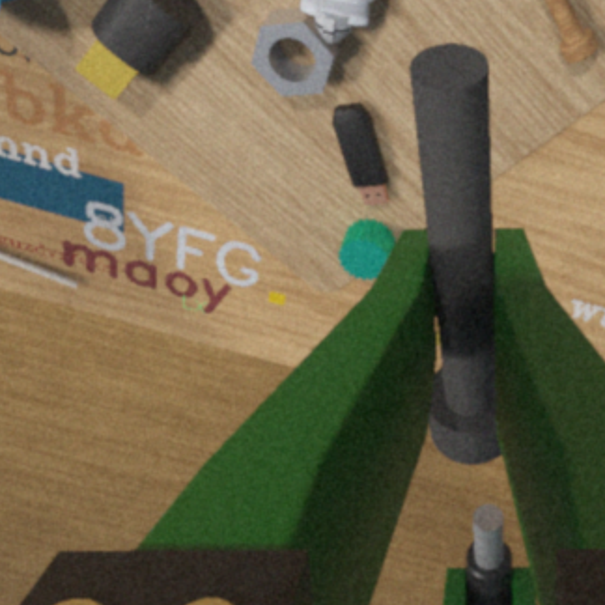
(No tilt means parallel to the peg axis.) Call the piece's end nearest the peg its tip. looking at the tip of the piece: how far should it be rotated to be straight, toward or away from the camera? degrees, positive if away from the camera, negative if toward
-5°
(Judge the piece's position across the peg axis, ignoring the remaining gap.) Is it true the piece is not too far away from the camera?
No
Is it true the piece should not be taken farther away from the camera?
Yes
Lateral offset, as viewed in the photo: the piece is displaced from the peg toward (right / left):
Left
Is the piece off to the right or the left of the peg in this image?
The left
